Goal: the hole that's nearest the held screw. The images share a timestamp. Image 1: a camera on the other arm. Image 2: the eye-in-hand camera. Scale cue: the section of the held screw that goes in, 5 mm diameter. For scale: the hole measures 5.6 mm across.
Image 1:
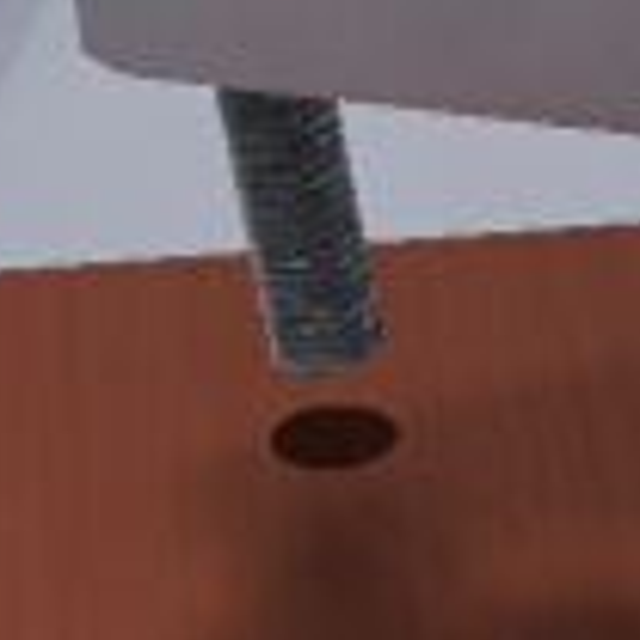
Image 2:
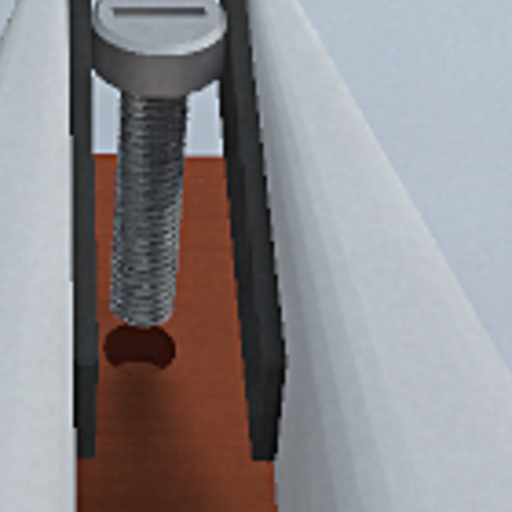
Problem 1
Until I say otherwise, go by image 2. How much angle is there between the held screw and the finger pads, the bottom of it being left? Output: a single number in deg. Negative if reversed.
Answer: 1

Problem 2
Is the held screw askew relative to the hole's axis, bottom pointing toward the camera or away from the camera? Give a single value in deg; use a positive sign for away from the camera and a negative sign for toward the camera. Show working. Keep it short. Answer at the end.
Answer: Bottom at (141,307)
20 mm back along its center line: (154,88)
If it were straight, that would be at (152,106)
The difference has a component of 19.0 px away from the camera
At about 9.14 px/mm, that's 19.0 / 9.14 = 2.1 mm
Its tail end leans asin(2.1 / 20) = 6° that way, so its bottom points toward the camera
Answer: -6

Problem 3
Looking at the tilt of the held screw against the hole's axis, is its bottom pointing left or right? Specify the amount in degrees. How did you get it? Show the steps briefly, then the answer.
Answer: Bottom at (141,307)
20 mm back along its center line: (154,88)
If it were straight, that would be at (152,106)
The difference has a component of 1.8 px right
At about 14.19 px/mm, that's 1.8 / 14.19 = 0.1 mm
Its tail end leans asin(0.1 / 20) = 0° that way
Answer: 0 degrees
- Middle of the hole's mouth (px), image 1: (334,436)
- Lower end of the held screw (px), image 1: (328,346)
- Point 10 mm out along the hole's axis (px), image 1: (317,233)
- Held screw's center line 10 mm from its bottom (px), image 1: (284,138)
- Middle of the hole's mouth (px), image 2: (139,348)
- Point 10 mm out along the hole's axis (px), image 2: (144,254)
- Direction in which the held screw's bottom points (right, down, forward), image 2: [-0.01, 0.86, 0.52]
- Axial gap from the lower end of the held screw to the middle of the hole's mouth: 4.5 mm
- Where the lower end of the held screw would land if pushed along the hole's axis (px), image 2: (139,348)
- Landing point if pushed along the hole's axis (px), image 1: (335,436)
